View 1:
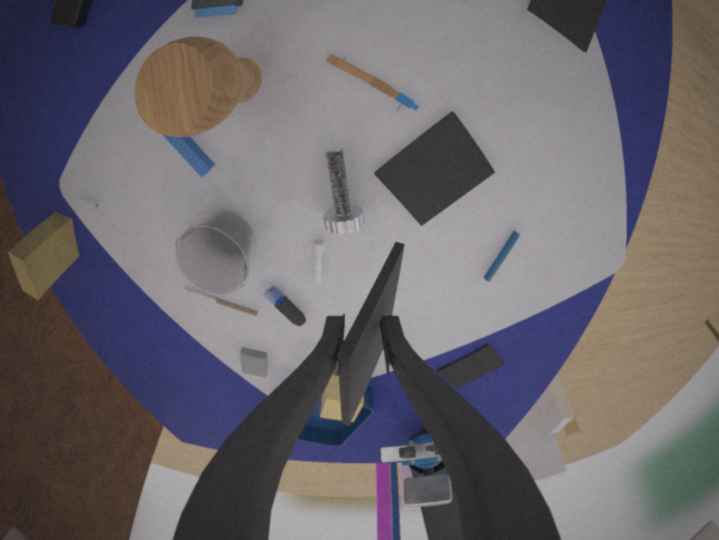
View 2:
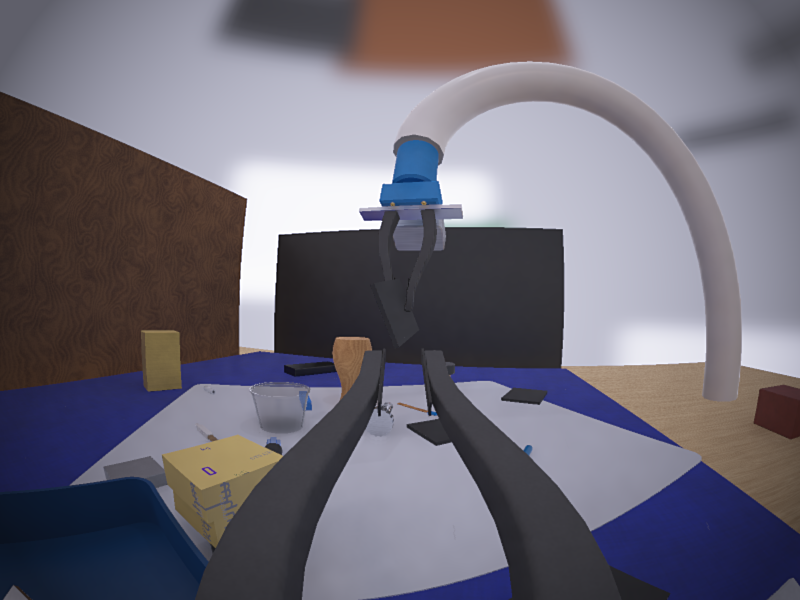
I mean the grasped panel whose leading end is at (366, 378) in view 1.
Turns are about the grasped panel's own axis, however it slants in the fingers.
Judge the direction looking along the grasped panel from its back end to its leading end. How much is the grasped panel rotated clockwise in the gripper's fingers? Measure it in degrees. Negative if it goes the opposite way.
+22
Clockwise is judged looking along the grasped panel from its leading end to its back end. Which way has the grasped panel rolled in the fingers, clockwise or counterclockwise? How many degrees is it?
22 degrees counterclockwise
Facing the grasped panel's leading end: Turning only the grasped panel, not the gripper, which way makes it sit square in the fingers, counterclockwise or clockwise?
Clockwise
